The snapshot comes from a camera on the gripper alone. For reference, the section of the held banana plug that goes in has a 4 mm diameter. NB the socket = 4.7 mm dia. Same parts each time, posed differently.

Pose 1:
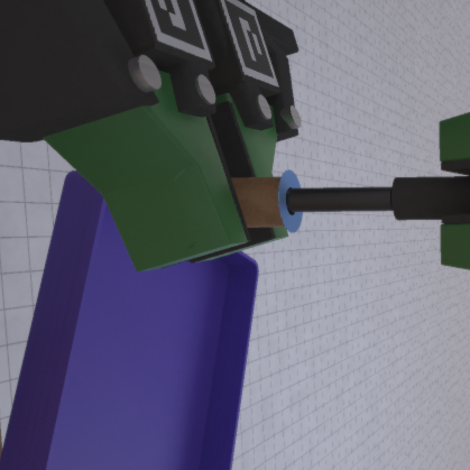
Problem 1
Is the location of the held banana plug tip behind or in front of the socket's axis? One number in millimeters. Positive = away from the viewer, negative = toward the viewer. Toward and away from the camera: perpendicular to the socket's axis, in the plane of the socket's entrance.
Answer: -2.1

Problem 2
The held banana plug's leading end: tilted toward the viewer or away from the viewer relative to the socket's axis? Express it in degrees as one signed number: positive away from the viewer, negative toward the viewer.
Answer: 0

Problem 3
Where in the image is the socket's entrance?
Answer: (291, 201)

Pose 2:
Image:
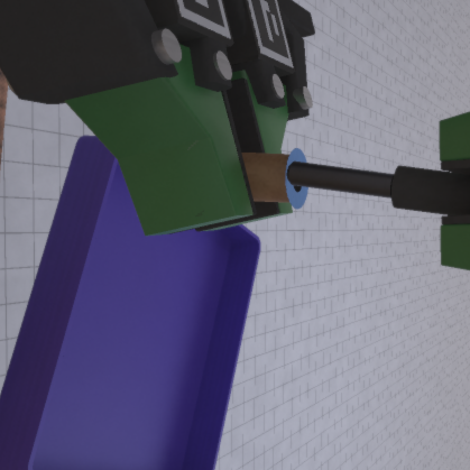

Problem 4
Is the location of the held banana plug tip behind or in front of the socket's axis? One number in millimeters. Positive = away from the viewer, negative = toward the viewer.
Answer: -7.1

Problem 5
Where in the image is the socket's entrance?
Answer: (297, 178)

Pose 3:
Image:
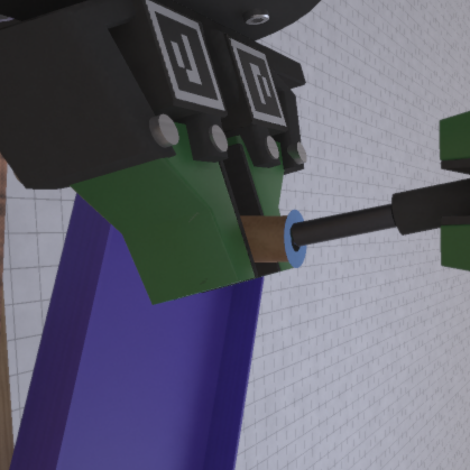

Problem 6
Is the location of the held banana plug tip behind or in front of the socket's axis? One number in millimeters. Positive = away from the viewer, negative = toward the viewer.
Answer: -10.7

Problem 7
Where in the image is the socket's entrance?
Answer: (295, 238)

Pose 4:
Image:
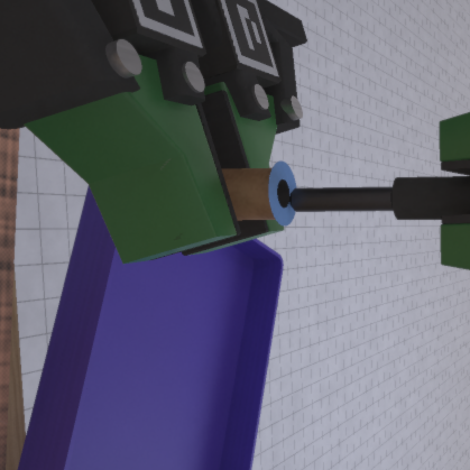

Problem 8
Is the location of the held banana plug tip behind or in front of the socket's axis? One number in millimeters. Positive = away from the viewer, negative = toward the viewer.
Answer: 2.7

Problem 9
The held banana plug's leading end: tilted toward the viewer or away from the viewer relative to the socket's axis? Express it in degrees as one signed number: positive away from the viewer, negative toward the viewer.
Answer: 0

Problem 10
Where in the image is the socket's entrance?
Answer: (283, 193)
